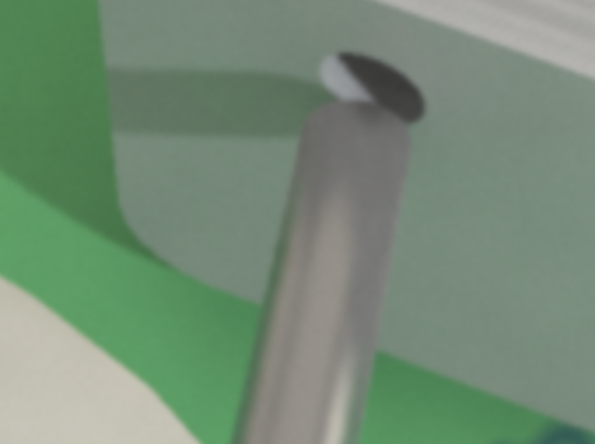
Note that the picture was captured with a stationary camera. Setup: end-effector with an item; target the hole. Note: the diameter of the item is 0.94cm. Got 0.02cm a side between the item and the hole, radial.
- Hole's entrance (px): (372, 89)
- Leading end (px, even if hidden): (358, 133)
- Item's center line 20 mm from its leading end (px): (322, 306)
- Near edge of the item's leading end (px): (370, 103)
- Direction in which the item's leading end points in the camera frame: [0.09, -0.56, 0.82]
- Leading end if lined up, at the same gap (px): (358, 117)
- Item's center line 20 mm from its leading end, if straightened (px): (259, 332)
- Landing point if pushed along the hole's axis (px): (371, 106)
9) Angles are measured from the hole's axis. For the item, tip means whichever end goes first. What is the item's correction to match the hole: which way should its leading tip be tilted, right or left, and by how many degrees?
Right, 10 degrees
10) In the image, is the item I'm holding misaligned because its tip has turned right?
No
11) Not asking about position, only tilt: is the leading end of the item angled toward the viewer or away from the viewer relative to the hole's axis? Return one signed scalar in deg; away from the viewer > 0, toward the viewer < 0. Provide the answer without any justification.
19
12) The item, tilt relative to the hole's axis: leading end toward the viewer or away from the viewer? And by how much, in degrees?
Away, 19°
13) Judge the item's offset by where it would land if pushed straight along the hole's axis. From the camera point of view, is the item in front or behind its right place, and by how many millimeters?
Behind, 3 mm
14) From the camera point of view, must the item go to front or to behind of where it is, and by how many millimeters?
To front, 3 mm
